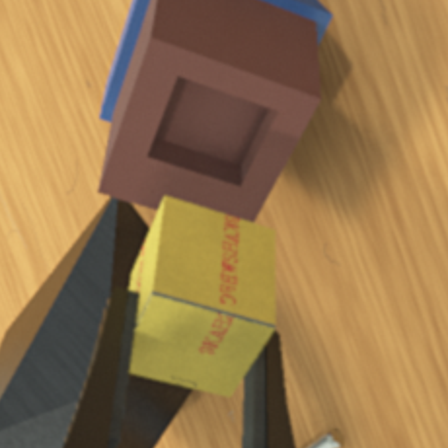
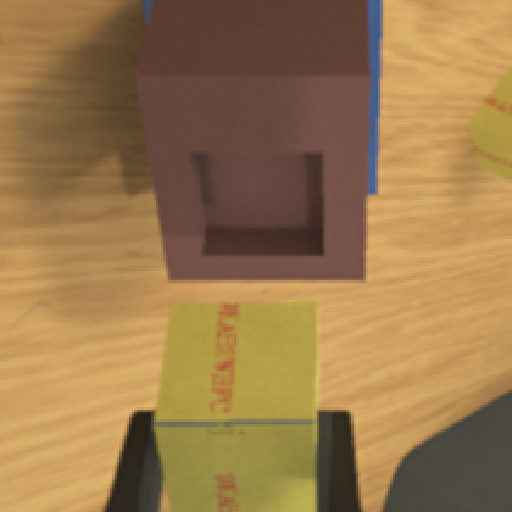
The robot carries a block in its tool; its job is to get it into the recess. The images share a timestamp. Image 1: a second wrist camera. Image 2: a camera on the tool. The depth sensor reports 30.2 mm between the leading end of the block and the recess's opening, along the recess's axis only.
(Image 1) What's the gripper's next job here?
It's lined up and straight, so guide it straight in.
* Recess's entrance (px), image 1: (211, 134)
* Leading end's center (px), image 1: (202, 251)
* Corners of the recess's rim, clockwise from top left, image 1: (177, 75), (278, 111), (240, 186), (146, 156)
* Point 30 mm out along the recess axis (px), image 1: (202, 250)
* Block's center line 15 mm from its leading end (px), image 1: (196, 322)
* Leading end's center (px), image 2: (249, 353)
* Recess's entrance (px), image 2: (260, 206)
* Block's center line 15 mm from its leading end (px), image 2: (242, 442)
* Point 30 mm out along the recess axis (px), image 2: (248, 352)
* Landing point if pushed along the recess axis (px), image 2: (260, 206)
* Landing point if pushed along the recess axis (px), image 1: (210, 134)
